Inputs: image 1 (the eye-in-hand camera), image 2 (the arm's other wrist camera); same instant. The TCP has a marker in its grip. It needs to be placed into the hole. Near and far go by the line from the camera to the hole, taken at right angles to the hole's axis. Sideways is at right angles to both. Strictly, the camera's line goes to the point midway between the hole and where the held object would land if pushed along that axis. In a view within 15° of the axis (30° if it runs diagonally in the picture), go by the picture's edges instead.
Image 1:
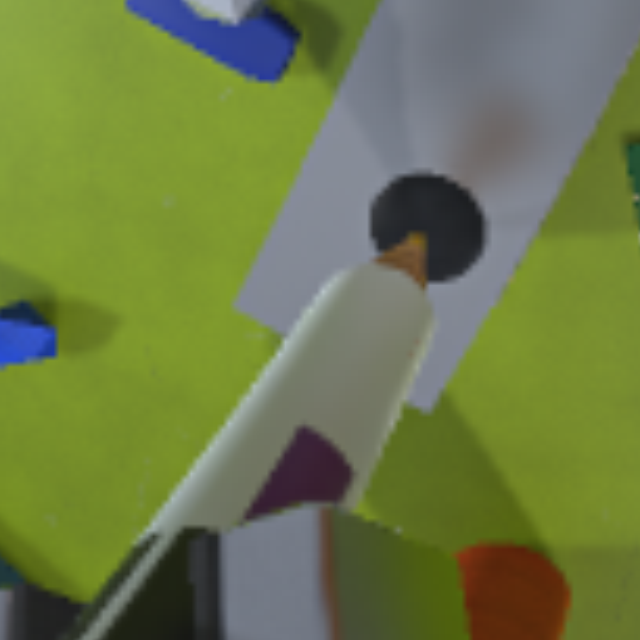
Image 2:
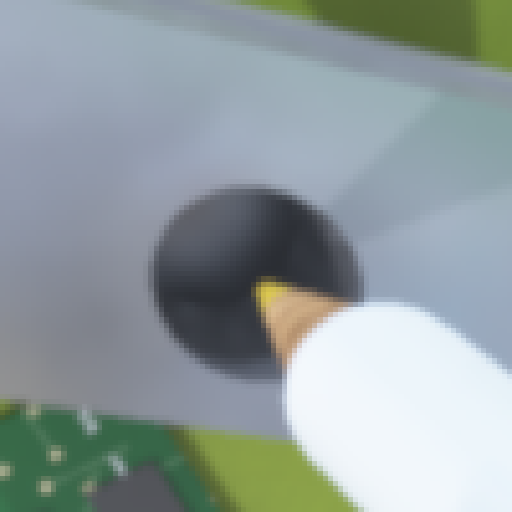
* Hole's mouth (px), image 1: [427, 228]
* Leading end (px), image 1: [418, 239]
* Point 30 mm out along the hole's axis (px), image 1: [365, 314]
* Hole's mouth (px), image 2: [260, 286]
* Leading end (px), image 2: [266, 291]
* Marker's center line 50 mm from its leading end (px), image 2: [457, 461]
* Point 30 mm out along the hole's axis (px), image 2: [314, 349]
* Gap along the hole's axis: 0.43 cm
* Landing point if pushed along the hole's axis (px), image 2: [259, 283]
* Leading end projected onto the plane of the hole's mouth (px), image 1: [425, 228]

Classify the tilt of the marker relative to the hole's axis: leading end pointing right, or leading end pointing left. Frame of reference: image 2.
Left

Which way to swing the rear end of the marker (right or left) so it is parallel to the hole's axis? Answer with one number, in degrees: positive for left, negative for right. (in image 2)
6

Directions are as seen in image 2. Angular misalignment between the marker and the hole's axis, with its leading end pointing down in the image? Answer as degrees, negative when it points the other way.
-5

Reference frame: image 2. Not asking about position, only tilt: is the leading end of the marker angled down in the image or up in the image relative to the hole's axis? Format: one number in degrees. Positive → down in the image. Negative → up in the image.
-5

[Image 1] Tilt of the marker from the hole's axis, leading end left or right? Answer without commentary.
Left

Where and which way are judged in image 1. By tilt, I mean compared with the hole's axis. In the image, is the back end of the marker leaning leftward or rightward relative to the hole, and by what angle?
Rightward, 2°
